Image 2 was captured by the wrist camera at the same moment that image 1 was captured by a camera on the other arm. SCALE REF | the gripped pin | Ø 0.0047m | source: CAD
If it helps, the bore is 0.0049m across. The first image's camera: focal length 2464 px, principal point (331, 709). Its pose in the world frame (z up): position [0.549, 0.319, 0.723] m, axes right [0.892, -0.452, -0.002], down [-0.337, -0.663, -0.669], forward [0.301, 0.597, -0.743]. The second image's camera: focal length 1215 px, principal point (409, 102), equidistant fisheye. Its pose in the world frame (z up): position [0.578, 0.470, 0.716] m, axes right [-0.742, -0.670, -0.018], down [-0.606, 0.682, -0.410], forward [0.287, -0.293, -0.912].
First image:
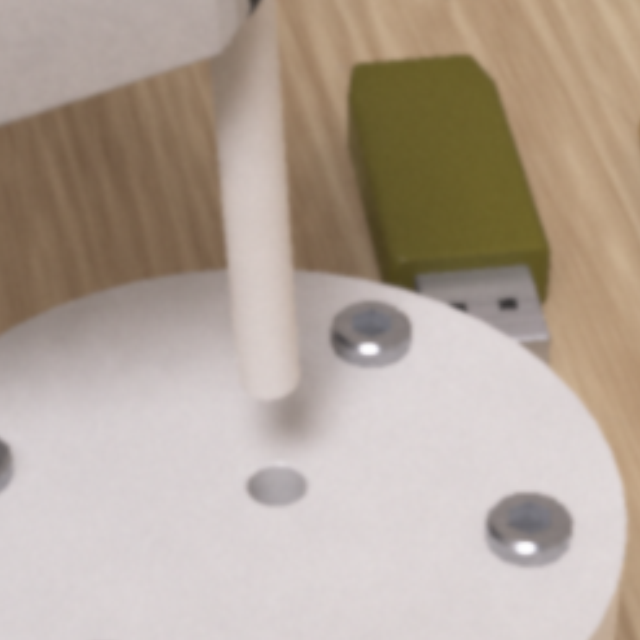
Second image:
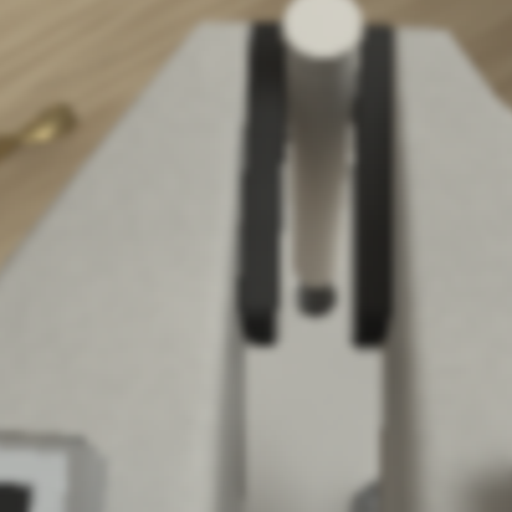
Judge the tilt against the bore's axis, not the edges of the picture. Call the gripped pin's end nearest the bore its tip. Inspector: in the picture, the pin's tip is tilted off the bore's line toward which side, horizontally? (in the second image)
Left
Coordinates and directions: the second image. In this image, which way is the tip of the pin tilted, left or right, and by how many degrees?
Left, 5 degrees
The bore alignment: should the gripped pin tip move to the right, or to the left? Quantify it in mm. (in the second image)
left, 1.2 mm
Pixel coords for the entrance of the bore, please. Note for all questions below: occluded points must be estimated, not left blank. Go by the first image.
(277, 484)
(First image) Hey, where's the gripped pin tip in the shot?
(268, 377)
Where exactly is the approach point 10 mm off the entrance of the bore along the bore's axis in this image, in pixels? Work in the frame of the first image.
(274, 390)
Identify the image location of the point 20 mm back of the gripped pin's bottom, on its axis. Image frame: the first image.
(253, 177)
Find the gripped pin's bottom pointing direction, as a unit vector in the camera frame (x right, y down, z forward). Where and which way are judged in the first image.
[0.03, 0.60, 0.80]
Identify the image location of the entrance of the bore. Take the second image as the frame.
(315, 296)
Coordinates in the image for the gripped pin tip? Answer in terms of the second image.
(316, 264)
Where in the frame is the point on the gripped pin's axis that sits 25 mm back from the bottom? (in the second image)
(318, 177)
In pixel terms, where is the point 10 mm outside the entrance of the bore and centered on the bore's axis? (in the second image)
(306, 271)
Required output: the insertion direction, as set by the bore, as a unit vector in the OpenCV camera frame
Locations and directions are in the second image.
[0.02, 0.41, 0.91]
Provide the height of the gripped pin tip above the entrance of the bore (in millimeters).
12.3 mm
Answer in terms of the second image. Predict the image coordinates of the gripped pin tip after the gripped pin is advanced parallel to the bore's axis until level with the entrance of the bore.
(326, 296)
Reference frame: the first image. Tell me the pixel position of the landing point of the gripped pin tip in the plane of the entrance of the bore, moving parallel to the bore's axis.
(271, 494)
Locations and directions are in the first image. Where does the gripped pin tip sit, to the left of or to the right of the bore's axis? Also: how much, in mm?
left, 0.4 mm
